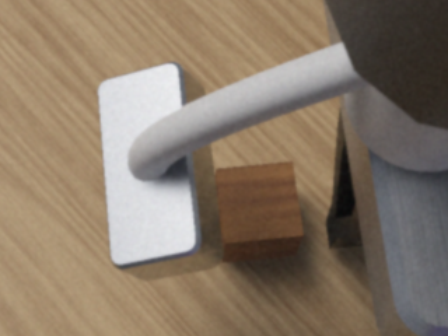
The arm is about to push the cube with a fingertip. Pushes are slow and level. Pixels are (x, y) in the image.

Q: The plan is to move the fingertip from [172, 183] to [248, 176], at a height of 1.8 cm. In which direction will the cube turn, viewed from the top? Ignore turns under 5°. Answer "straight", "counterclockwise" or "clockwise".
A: clockwise
